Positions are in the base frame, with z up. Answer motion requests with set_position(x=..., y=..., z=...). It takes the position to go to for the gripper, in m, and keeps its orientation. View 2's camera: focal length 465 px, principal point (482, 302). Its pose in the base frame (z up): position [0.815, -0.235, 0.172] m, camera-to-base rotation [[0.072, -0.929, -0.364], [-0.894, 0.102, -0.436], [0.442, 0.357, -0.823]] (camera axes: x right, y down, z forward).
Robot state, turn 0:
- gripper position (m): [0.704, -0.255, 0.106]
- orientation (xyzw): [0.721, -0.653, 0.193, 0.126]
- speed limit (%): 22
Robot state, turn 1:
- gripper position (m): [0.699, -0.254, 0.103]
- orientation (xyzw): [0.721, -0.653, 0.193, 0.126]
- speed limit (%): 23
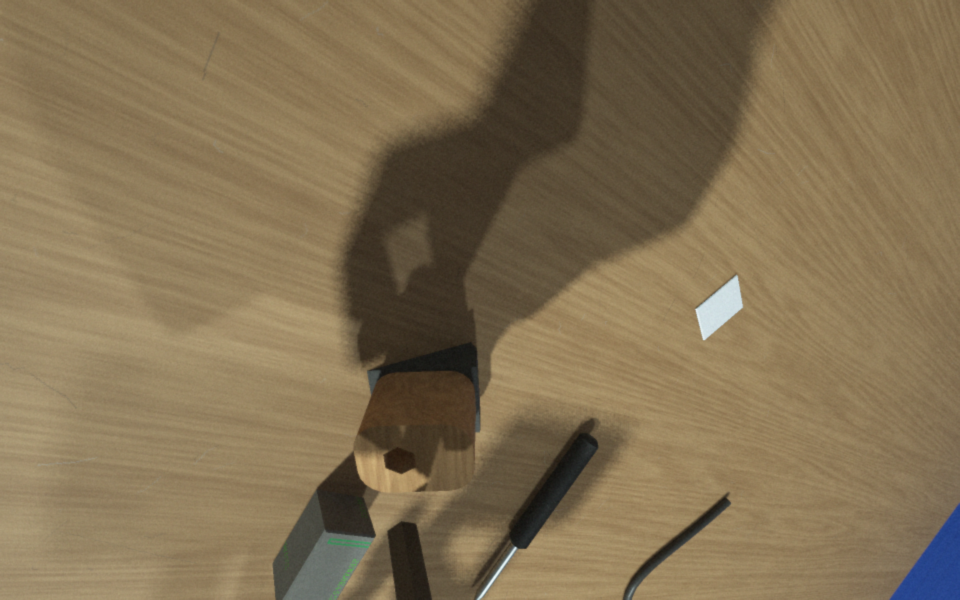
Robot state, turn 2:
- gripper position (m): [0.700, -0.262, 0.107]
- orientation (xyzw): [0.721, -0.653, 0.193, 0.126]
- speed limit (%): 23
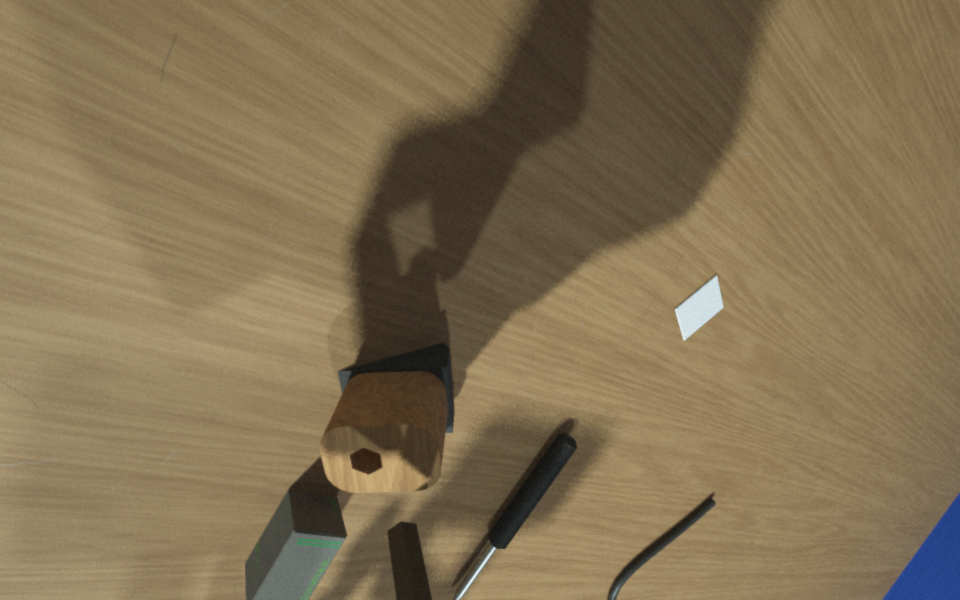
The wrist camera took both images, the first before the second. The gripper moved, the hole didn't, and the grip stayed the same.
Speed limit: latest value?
23%
